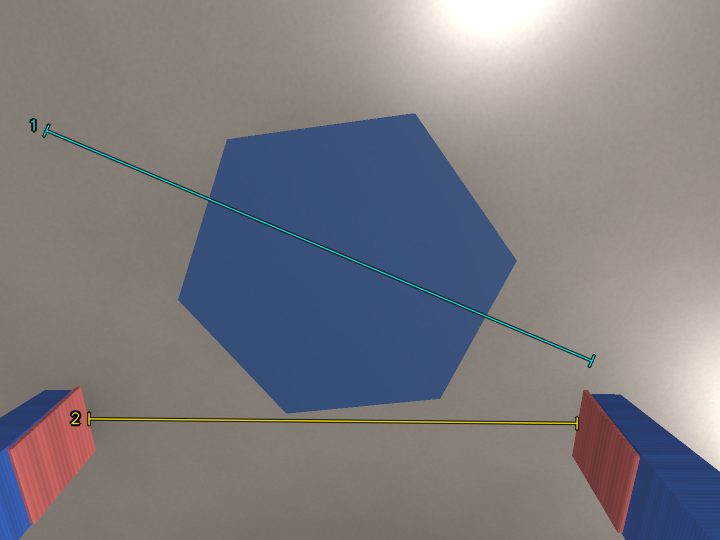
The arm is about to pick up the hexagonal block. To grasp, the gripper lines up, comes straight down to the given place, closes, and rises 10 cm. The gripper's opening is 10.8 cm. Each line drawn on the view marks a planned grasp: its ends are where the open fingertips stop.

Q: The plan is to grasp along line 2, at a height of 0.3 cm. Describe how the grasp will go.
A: The fingers miss it, and close on air.
